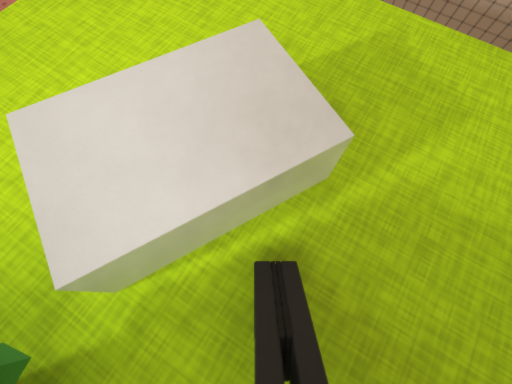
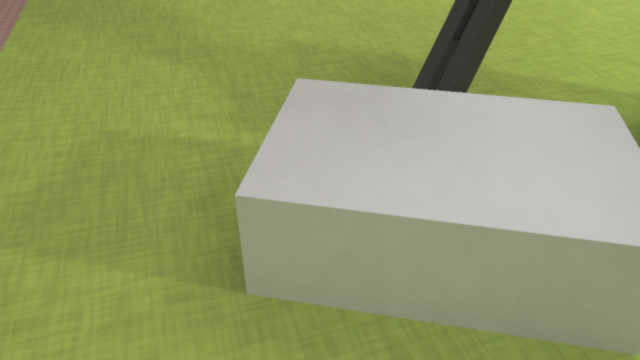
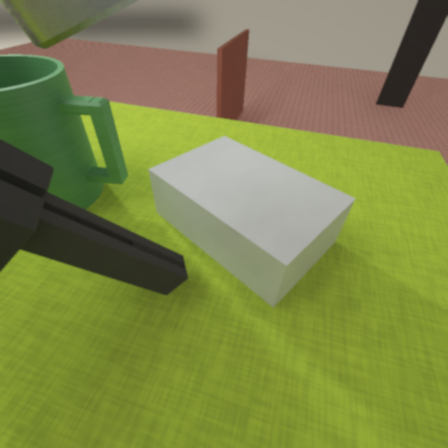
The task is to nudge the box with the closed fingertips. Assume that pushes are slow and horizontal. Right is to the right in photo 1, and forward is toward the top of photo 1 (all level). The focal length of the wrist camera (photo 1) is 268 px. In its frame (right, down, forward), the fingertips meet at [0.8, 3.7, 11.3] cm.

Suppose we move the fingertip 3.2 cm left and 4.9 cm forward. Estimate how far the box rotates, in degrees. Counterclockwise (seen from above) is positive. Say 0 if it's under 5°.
0

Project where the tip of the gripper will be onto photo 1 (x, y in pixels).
[205, 174]

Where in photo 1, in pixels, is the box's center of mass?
[190, 150]
